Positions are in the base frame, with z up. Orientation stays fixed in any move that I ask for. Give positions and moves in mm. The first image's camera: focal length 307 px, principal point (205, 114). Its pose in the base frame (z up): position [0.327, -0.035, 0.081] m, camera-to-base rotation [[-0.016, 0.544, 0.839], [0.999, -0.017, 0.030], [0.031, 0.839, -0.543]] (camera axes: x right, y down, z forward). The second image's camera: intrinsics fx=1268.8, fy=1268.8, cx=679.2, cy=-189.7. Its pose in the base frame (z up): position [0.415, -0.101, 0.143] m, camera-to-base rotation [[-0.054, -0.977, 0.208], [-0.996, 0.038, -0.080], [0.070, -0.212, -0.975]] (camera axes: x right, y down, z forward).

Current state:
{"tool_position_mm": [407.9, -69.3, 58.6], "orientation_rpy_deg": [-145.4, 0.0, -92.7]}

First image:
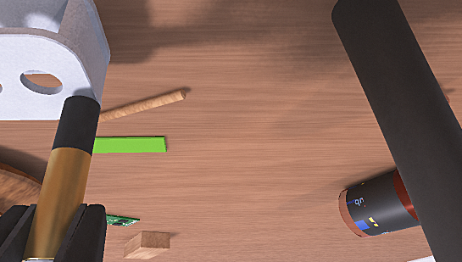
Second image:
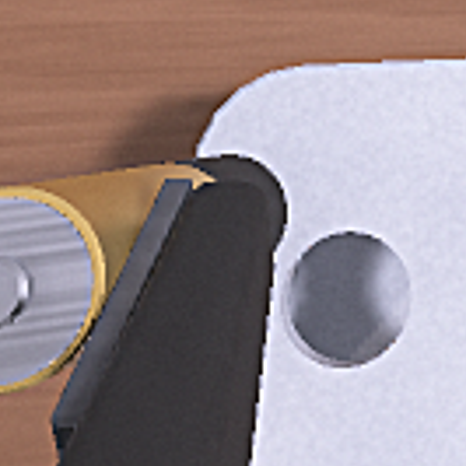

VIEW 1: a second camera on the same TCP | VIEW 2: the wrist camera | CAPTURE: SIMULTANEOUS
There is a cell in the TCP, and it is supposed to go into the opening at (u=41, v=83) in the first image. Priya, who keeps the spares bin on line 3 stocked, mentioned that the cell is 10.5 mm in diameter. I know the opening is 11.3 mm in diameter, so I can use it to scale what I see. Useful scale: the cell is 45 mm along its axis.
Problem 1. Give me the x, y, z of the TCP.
[407.9, -69.3, 58.6]

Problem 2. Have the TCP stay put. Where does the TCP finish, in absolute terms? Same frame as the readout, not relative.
[407.9, -69.3, 58.6]

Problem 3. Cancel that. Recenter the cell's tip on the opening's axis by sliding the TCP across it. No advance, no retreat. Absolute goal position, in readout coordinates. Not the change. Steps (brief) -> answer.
Now at [407.9, -69.3, 58.6]
Move by [-7.7, -9.8, 0.0]
x: 407.9 - 7.7 = 400.2
y: -69.3 - 9.8 = -79.1
z: 58.6 + 0.0 = 58.6
Answer: [400.2, -79.1, 58.6]
